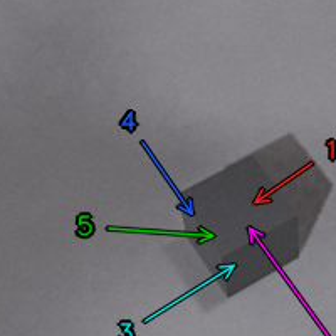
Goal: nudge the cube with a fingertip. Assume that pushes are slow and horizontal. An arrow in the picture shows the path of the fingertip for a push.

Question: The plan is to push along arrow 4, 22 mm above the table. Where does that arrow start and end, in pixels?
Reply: From (142, 141) to (191, 213)

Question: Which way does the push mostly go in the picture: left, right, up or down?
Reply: down

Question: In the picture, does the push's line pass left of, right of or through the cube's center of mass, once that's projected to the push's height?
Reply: Left of it

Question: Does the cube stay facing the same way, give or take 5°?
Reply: No.
